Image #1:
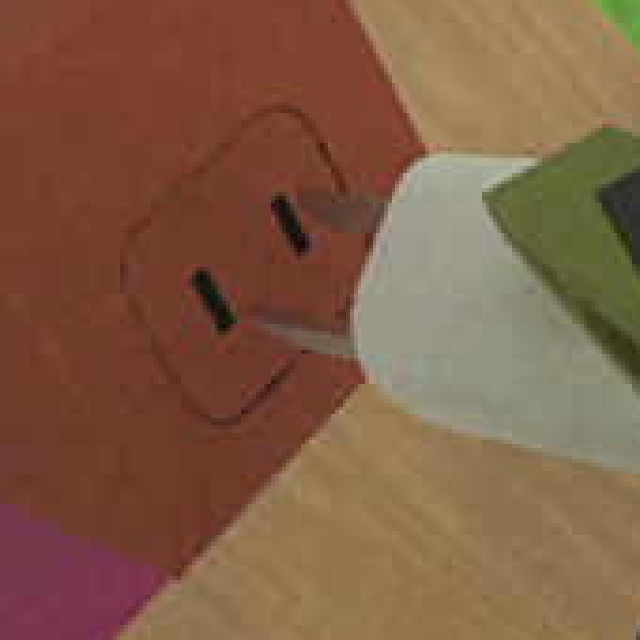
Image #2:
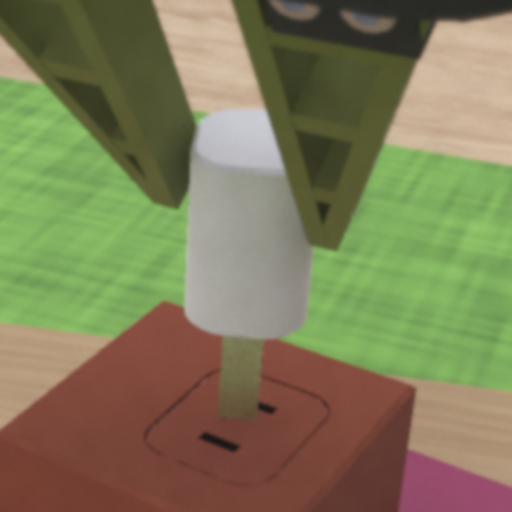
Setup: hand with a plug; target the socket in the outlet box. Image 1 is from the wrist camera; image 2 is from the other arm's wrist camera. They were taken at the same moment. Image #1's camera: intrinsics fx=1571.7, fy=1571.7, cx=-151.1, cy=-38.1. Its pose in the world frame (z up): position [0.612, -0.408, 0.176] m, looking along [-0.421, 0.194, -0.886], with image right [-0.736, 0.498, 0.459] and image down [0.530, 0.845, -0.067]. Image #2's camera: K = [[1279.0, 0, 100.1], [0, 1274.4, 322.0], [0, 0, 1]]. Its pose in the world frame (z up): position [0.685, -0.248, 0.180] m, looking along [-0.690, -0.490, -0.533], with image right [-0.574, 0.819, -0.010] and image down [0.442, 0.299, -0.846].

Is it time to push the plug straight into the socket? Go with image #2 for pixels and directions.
Not yet. Roll the plug 26 degrees clockwise, as seen from its tail end. Then guide it straight in.
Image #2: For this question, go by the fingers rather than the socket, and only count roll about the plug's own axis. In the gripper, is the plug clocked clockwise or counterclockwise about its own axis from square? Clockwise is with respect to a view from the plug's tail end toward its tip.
Counterclockwise
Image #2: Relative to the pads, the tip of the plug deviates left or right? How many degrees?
0 degrees
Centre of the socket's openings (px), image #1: (252, 262)
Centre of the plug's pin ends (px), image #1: (291, 266)
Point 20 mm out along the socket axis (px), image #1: (403, 285)
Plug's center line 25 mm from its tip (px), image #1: (501, 296)
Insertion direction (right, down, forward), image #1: [-0.46, 0.07, 0.89]
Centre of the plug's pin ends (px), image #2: (240, 395)
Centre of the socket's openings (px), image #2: (238, 423)
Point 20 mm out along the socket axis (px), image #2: (244, 323)
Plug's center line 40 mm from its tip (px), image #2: (255, 179)
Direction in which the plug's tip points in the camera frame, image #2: [0.00, 0.85, 0.53]
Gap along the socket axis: 5.6 mm
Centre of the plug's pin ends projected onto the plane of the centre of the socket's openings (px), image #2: (238, 422)
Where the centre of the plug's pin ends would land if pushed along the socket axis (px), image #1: (253, 260)
